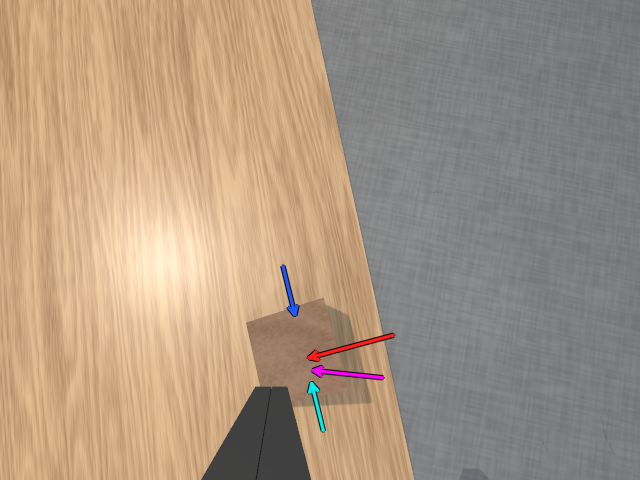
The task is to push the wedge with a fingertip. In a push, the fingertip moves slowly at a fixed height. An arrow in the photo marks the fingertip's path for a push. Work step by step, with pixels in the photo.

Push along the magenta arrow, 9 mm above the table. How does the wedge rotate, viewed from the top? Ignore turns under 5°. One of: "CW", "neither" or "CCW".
Center of mass: [305, 350]
Path: [382, 377] to [313, 370]
Looking along the push, its line passes 10 mm left of the center of mass.
Pushing on the left turns it clockwise.
Answer: CW
